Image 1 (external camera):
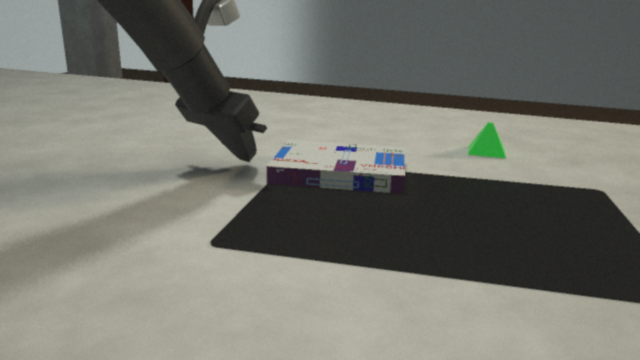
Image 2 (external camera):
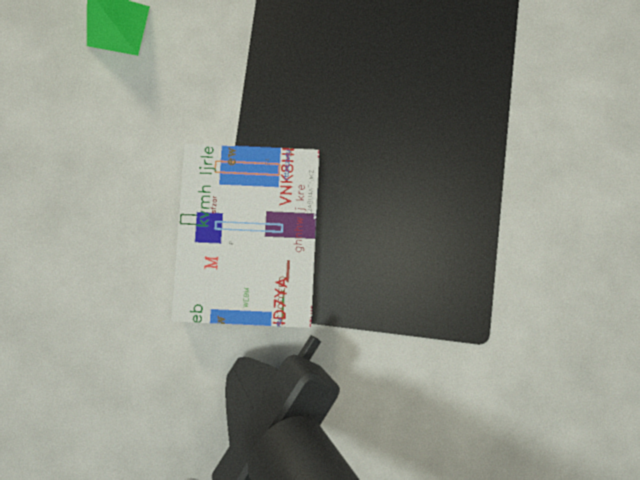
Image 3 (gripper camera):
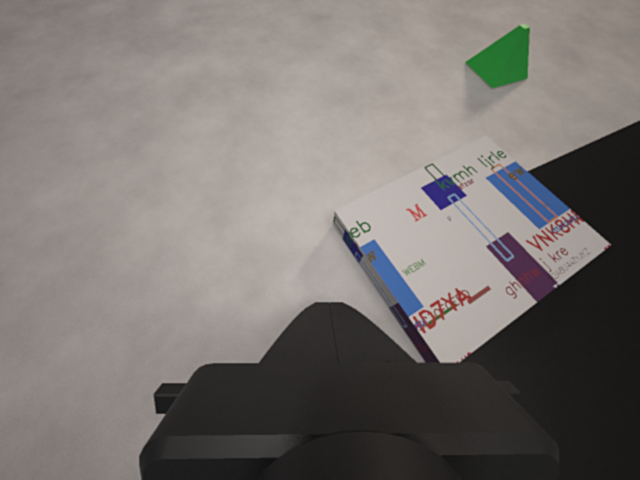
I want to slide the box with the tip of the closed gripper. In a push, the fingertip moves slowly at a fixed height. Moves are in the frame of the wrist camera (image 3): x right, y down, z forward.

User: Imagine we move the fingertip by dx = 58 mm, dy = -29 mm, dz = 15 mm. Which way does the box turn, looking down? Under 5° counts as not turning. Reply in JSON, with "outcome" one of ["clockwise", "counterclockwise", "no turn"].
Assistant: {"outcome": "no turn"}

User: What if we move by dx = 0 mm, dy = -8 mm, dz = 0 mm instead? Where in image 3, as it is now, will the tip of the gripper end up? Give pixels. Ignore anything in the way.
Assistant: (328, 299)

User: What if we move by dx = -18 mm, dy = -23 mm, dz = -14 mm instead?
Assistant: (297, 279)
